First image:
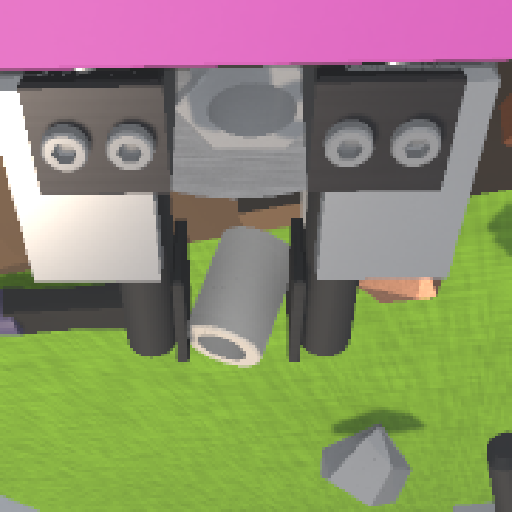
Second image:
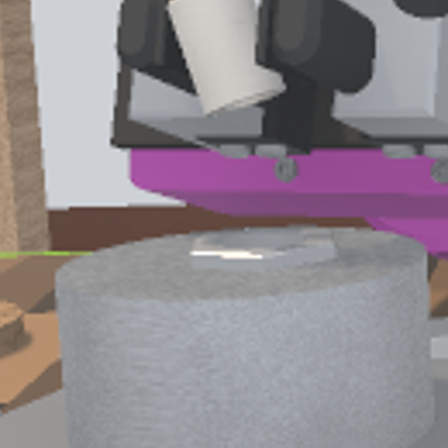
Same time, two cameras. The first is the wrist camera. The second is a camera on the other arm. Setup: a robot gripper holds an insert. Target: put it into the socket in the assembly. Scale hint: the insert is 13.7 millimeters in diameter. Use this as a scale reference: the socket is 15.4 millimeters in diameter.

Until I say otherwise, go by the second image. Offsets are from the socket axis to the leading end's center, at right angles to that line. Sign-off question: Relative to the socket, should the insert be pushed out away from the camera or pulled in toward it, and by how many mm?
Out away from the camera, 5.1 mm
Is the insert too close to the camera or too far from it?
Too close
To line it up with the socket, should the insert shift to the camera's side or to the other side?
the other side
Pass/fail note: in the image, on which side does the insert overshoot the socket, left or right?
Left
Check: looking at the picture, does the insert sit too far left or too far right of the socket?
Too far left
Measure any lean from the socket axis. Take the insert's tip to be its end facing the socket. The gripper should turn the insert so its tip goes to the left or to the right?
So the tip goes to the left.
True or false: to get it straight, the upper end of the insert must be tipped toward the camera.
True
